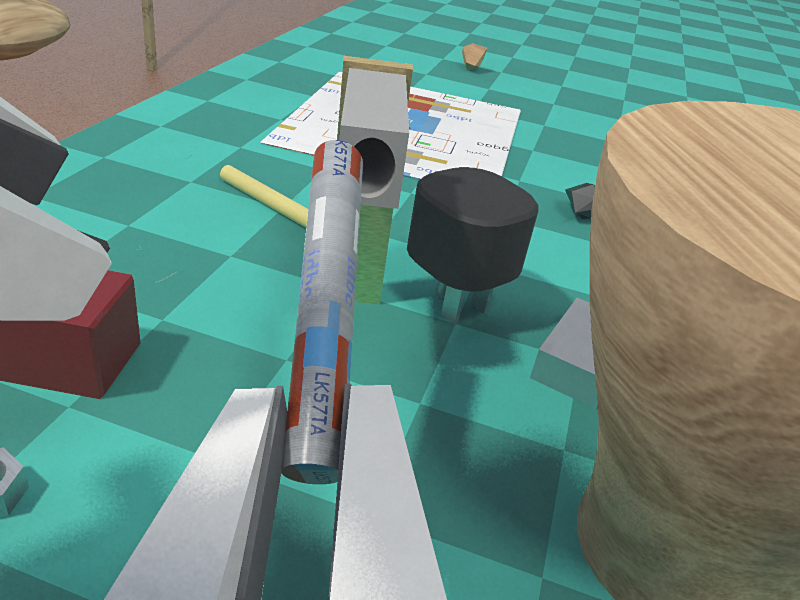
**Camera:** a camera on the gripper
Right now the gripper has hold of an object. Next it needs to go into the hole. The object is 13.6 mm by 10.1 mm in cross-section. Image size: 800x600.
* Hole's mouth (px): x=370, y=168
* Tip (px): x=338, y=162
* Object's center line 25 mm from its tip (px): x=329, y=266
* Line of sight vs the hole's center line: 25 degrees
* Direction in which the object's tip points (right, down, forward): [0.02, -0.88, 0.47]
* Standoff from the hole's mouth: 4.1 mm
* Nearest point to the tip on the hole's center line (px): x=370, y=177
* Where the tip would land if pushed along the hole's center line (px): x=339, y=153
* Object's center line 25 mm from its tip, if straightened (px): x=330, y=221

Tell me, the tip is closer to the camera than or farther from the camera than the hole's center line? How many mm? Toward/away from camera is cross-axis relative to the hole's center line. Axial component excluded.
2.6 mm closer

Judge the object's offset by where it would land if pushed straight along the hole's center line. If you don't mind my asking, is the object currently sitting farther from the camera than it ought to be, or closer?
closer

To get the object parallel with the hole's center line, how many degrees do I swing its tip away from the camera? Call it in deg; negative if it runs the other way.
26

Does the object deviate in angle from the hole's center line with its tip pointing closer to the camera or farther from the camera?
Closer

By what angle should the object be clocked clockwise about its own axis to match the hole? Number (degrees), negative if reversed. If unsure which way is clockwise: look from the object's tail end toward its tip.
9
